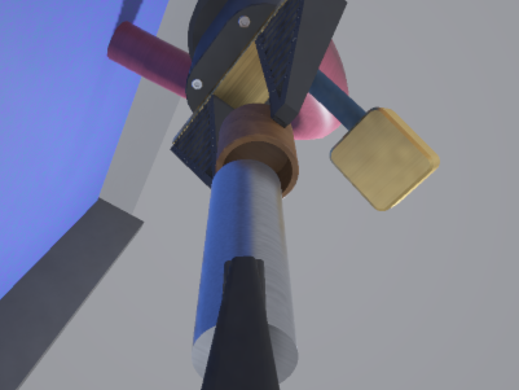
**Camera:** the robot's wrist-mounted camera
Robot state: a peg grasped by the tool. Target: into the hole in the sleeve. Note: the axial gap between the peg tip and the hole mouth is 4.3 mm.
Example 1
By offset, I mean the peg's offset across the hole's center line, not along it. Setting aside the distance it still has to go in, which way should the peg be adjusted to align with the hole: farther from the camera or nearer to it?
Nearer
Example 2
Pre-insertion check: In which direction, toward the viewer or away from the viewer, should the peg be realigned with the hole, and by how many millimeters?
Toward the viewer, 3.3 mm
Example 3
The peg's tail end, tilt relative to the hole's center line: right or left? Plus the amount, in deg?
0.0 deg
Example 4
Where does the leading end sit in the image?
(246, 189)
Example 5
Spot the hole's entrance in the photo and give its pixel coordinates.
(257, 172)
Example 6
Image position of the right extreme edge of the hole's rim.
(292, 172)
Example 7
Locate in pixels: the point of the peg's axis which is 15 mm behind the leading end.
(245, 219)
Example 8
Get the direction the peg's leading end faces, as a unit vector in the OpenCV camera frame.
[0.00, -0.52, 0.85]
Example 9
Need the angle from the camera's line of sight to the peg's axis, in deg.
32.1 deg
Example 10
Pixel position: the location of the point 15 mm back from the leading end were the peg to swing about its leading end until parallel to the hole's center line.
(245, 219)
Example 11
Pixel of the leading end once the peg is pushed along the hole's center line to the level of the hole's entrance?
(246, 182)
